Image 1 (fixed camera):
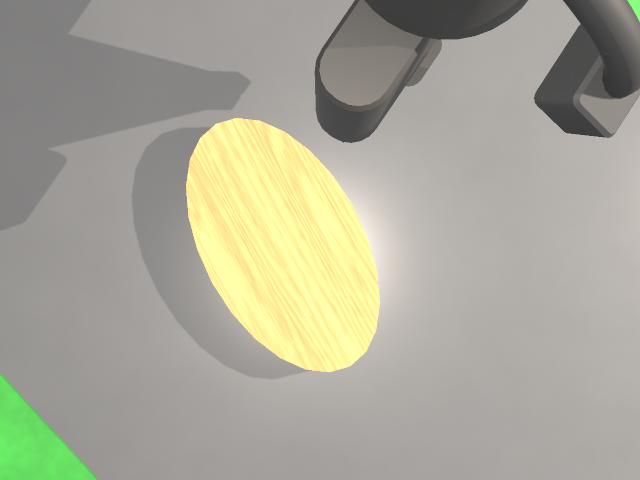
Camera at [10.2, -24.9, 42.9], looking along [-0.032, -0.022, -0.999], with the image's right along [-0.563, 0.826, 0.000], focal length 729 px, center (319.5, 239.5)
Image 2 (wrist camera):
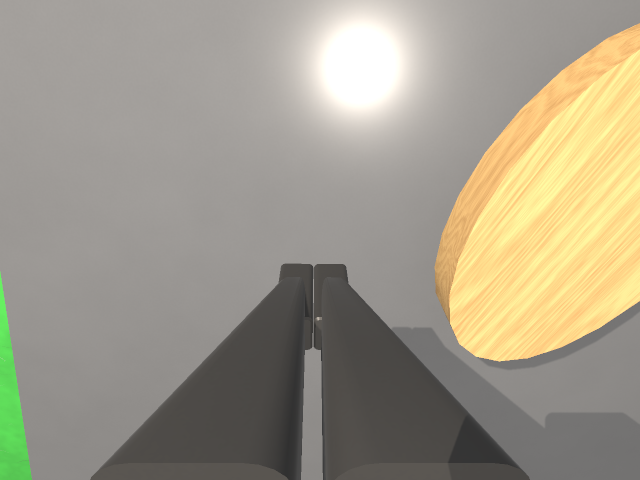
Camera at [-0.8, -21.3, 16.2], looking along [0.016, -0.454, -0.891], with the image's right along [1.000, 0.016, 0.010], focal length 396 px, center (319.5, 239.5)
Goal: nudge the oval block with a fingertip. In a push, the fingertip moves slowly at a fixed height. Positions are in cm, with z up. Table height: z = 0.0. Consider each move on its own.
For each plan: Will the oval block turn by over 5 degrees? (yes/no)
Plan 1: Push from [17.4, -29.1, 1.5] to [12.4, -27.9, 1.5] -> no
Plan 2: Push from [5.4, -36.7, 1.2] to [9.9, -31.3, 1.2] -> yes
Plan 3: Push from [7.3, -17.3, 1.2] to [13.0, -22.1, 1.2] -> yes
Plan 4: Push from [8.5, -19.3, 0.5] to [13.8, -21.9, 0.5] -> yes
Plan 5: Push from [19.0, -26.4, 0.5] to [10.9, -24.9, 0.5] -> yes
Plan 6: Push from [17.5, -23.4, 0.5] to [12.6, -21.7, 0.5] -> yes
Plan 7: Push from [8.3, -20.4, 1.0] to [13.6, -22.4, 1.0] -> yes
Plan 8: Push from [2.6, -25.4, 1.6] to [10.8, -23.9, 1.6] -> yes
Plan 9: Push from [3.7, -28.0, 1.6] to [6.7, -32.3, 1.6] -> yes
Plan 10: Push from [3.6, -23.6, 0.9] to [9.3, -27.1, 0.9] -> no
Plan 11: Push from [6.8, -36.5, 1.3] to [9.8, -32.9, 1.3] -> yes
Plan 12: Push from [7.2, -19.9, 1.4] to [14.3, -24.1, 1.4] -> yes
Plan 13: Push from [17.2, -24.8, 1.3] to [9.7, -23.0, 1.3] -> yes
